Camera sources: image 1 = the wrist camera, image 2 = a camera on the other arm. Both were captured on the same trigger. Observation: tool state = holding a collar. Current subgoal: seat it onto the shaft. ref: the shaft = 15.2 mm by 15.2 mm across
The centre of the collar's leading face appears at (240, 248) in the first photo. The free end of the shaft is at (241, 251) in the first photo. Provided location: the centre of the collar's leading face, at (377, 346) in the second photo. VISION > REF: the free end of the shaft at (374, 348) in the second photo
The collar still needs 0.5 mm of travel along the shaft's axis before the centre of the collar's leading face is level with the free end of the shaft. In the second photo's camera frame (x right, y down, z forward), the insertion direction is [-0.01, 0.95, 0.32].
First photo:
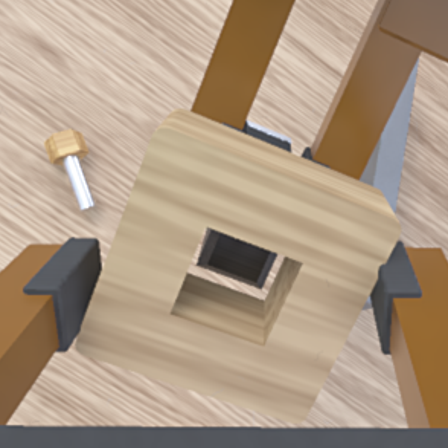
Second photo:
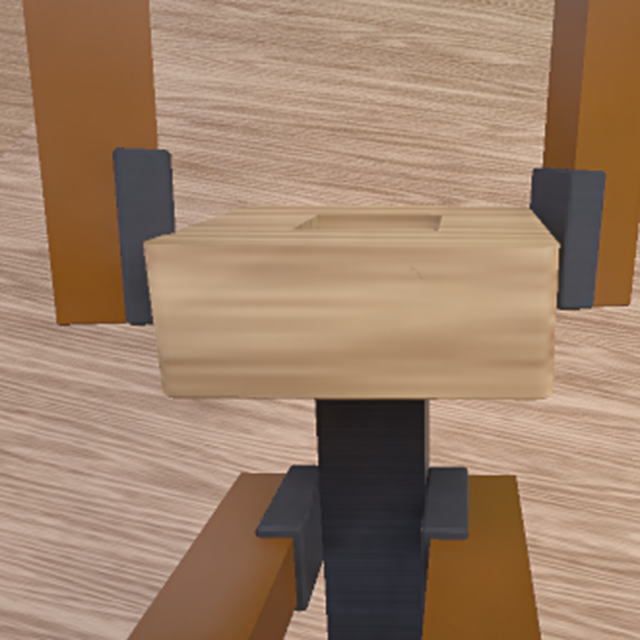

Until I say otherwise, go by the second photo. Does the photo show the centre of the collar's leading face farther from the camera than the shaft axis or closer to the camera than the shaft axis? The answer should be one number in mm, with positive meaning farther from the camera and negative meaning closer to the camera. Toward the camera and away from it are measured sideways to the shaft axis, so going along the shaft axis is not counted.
-0.7
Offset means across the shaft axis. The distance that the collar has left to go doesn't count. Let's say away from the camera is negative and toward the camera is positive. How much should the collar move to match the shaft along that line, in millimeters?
-0.7 mm
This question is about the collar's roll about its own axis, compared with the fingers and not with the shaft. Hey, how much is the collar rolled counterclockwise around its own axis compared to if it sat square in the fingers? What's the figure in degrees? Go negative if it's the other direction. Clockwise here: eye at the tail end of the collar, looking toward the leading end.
-23
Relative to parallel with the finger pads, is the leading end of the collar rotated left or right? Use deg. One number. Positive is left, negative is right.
-3
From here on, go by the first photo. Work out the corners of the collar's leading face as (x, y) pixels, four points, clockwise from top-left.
(173, 104), (387, 192), (297, 372), (98, 303)
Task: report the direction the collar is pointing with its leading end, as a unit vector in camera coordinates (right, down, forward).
[-0.06, -0.30, 0.95]
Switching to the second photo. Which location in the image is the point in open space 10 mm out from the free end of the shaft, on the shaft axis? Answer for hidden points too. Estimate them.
(373, 280)
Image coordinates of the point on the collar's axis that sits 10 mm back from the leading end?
(375, 277)
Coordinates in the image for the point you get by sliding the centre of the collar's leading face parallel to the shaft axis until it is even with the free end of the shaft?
(377, 349)
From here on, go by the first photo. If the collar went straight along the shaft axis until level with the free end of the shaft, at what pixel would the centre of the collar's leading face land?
(240, 247)
